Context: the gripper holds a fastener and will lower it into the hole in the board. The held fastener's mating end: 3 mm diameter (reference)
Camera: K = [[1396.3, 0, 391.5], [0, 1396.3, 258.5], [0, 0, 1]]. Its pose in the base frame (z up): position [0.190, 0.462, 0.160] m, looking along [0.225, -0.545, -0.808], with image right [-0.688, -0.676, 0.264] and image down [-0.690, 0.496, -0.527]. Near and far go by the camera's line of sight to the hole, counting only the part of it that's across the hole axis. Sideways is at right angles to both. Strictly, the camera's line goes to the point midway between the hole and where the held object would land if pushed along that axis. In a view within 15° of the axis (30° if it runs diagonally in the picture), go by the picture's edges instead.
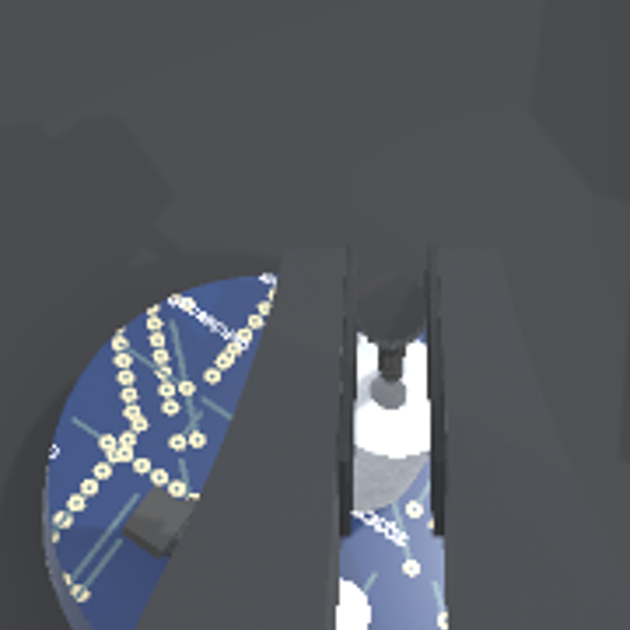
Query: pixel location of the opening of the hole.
(388, 391)
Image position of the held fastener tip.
(391, 370)
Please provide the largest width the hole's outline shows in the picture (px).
40
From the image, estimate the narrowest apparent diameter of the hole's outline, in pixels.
34
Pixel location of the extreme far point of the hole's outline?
(397, 376)
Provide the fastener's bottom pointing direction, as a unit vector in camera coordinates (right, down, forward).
[0.00, 0.33, 0.94]
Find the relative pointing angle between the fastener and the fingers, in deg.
55
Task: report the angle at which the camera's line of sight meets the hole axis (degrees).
31
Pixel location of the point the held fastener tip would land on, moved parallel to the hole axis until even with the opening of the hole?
(390, 373)
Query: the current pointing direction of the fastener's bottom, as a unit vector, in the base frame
[-0.02, -0.35, -0.94]
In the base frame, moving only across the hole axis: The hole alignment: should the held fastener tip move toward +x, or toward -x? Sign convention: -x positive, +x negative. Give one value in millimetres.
2
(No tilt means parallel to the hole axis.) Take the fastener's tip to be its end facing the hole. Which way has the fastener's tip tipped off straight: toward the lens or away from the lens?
Away from the lens, by 19°.
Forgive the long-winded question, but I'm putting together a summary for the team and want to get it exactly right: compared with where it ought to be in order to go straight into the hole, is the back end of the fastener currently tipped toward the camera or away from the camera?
Toward
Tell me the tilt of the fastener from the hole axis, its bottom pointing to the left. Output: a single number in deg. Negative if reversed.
-7
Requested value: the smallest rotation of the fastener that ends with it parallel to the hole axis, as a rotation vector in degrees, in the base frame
[20, -1, 0]
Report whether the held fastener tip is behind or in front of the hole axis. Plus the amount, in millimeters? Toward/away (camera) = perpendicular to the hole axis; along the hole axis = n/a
2 mm behind
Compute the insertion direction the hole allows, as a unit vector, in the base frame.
[0.00, 0.00, -1.00]
